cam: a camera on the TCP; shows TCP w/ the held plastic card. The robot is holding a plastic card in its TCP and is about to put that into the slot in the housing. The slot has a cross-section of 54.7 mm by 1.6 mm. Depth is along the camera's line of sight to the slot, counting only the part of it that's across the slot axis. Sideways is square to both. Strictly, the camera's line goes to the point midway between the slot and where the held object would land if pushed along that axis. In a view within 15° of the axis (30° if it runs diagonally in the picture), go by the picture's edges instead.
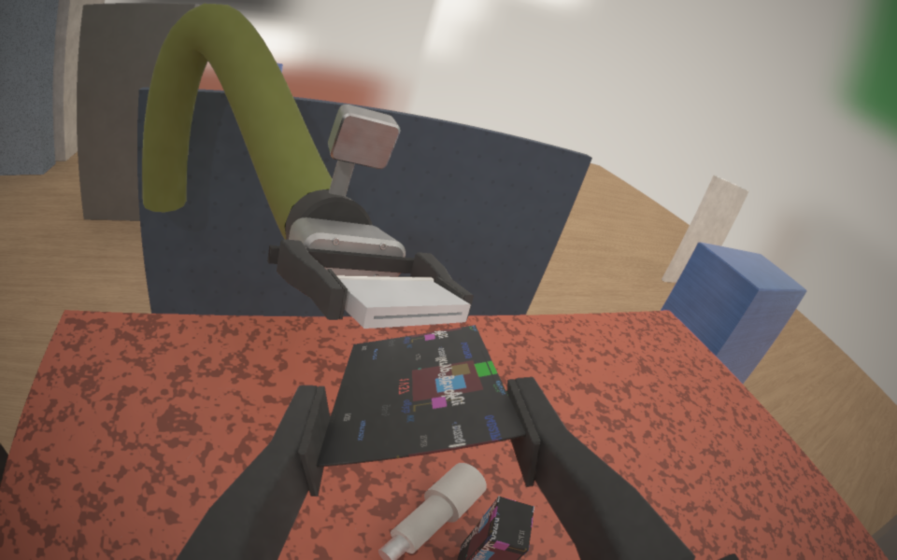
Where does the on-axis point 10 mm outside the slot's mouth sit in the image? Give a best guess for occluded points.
(433, 324)

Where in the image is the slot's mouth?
(421, 315)

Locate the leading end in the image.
(414, 335)

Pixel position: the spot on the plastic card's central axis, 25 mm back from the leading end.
(415, 358)

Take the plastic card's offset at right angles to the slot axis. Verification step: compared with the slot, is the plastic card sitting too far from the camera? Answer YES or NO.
NO

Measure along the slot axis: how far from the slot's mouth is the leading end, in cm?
2.08 cm

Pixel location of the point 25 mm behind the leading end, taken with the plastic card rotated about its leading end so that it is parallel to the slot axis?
(449, 363)

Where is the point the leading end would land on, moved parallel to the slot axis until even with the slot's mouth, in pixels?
(390, 315)

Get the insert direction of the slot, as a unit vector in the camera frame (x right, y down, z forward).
[-0.61, -0.35, 0.71]

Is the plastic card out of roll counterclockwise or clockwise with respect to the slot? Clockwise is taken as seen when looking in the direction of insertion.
counterclockwise

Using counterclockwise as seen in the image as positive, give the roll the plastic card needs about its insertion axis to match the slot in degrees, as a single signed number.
-21

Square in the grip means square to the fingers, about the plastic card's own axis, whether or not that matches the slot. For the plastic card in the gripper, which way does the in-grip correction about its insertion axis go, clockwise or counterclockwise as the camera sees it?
clockwise

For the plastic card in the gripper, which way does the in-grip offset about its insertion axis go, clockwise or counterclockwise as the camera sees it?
counterclockwise

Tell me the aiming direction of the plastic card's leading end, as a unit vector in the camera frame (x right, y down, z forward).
[-0.10, -0.22, 0.97]

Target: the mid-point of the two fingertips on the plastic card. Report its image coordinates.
(417, 405)

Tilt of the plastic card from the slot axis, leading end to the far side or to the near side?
far side

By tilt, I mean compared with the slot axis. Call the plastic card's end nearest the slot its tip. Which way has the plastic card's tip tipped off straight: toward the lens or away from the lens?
Away from the lens, by 32°.
